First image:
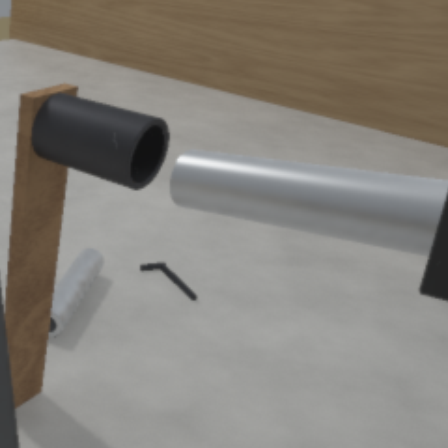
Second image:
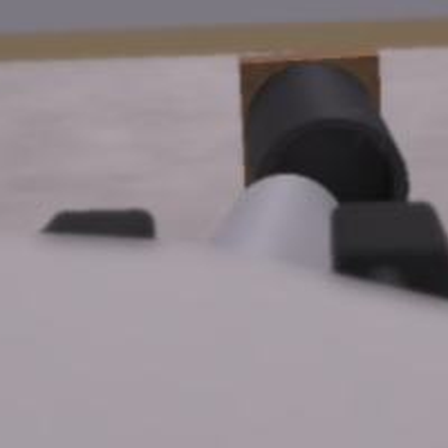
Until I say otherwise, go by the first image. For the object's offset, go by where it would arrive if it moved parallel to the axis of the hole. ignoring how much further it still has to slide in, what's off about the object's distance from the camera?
it's too close

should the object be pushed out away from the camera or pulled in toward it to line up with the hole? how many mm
pushed out away from the camera, 7.9 mm

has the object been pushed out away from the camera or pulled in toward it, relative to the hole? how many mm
pulled in toward the camera, 7.9 mm

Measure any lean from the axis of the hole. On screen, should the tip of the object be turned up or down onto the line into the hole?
up

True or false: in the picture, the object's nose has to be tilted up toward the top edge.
True

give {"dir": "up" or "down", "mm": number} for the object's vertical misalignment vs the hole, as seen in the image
{"dir": "down", "mm": 3.4}

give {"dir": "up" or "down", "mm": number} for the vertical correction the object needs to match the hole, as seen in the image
{"dir": "up", "mm": 3.4}

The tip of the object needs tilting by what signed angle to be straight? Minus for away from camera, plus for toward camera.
+9°

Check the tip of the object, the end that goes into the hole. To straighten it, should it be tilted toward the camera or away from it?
Toward the camera
